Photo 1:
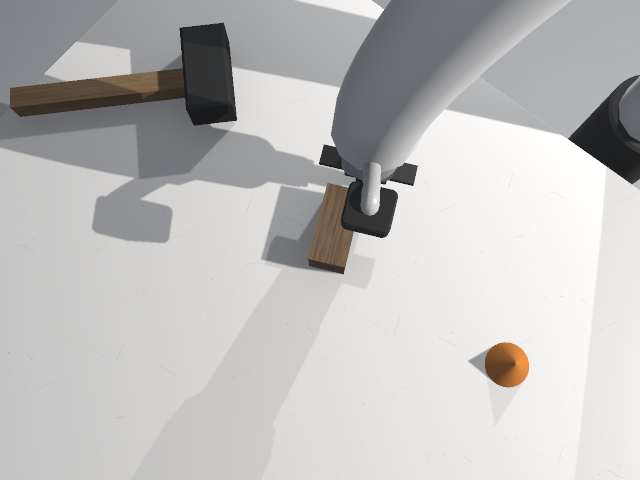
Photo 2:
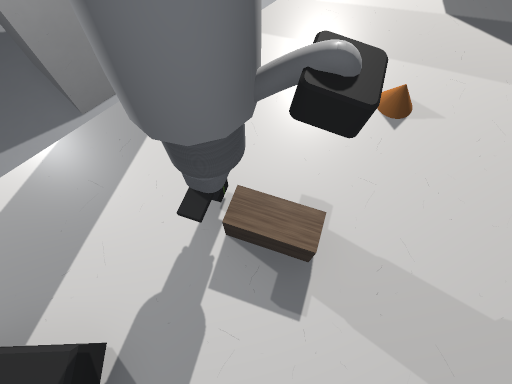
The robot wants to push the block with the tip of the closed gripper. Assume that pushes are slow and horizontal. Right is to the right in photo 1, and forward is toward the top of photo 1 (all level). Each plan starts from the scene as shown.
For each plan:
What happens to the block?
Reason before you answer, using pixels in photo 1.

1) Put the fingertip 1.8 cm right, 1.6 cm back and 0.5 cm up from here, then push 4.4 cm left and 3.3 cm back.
Center of mass: [335, 229]
Path: [383, 194] to [339, 226]
The line of the push goes through the center of mass.
The fingertip meets that side 51° from head-on, so it slides along it, and the force ends up right of the center of mass.
That turns it counterclockwise.
Answer: It slides, and turns counterclockwise by about 20° (seen from above).

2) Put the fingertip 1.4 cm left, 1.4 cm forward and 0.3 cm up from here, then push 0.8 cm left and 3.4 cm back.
Center of mass: [335, 229]
Path: [351, 167] to [343, 200]
The line of the push goes through the center of mass.
That leaves almost no lever to turn it.
Answer: It slides along with almost no turn.
